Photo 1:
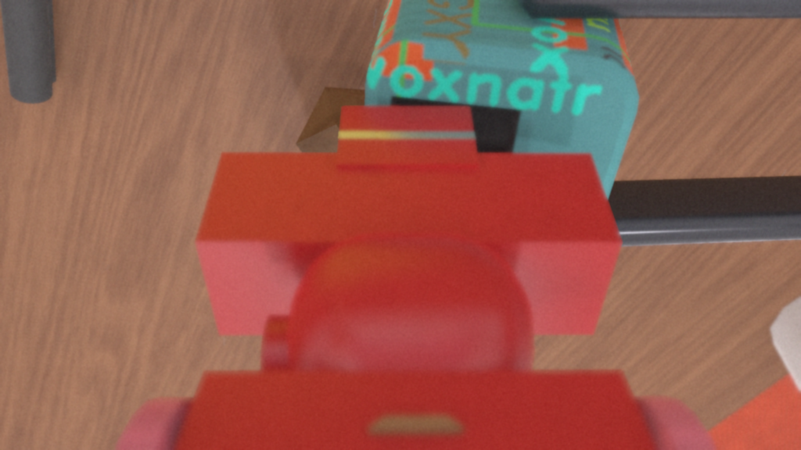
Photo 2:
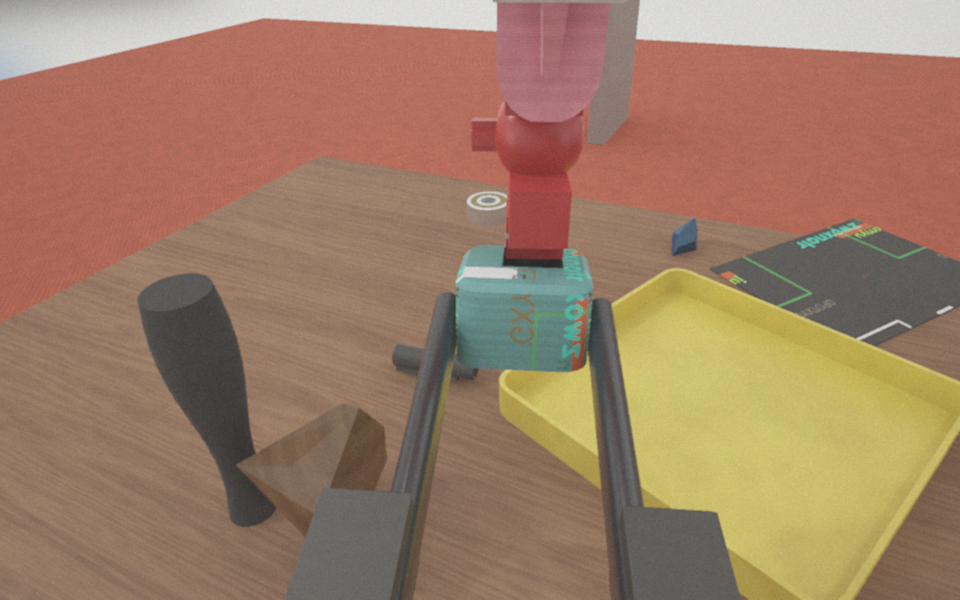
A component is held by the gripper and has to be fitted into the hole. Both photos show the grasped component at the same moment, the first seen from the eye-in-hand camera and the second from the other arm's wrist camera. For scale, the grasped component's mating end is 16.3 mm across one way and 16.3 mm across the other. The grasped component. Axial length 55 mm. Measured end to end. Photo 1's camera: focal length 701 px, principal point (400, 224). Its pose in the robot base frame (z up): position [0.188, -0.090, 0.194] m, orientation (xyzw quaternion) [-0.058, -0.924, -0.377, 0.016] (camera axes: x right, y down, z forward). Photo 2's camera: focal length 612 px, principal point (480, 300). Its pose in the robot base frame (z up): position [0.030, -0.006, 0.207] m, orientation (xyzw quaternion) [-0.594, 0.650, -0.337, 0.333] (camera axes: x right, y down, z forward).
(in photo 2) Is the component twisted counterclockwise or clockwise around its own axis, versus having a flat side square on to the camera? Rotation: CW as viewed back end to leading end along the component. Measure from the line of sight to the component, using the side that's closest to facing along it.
counterclockwise
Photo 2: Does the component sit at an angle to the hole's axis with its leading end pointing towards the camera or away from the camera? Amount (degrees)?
away, 7°
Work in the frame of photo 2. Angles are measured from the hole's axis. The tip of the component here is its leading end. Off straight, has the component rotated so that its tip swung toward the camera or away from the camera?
Away from the camera
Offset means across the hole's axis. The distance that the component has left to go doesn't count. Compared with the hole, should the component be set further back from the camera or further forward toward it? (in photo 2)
Further forward
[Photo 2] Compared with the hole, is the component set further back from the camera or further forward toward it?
Further back
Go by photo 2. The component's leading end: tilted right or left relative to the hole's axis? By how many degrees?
0°
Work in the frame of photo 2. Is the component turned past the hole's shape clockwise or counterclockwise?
counterclockwise
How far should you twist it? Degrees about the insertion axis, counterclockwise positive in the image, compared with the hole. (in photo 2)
-3
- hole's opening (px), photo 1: (449, 155)
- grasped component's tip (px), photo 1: (404, 154)
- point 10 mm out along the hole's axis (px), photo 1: (444, 202)
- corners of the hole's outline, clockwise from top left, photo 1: (390, 95), (521, 109), (501, 208), (385, 195)
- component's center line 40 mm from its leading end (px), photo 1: (411, 411)
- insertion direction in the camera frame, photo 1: [0.11, -0.67, 0.74]
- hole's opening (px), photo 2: (532, 257)
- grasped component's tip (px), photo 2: (533, 247)
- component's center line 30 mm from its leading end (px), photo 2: (538, 146)
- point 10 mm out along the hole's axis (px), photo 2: (534, 223)
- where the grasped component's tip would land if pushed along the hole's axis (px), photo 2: (533, 250)
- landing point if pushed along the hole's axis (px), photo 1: (405, 149)
